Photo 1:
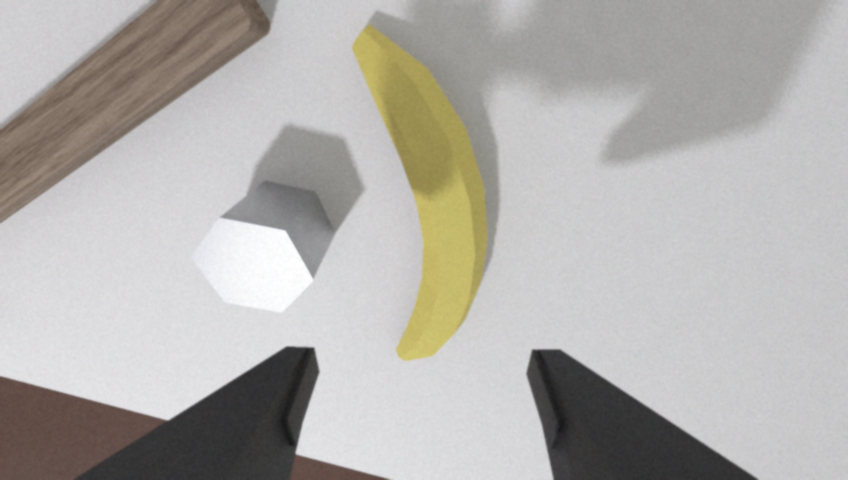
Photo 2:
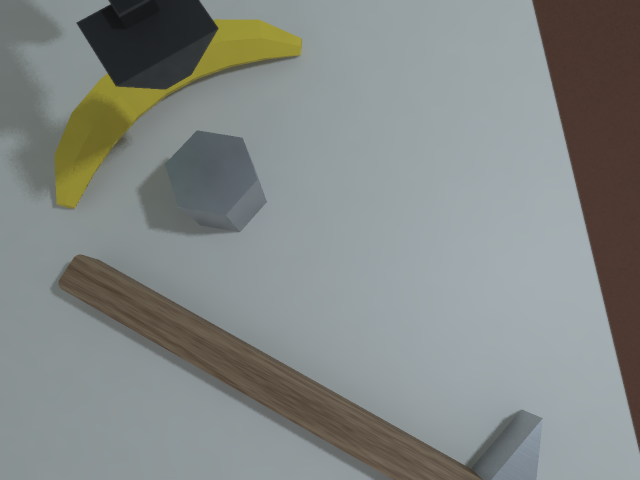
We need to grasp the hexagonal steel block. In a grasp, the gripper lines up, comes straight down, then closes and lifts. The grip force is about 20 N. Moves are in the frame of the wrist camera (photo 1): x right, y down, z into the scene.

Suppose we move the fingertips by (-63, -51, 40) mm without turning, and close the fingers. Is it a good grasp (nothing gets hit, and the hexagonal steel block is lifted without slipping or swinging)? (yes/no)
yes

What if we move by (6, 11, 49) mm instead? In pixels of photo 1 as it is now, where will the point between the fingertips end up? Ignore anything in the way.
(437, 344)

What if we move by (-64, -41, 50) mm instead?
(284, 231)

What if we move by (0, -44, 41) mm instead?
(423, 224)

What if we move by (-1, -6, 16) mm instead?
(418, 327)

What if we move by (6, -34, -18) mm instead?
(444, 252)

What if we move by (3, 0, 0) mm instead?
(432, 359)

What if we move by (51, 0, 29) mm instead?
(551, 333)
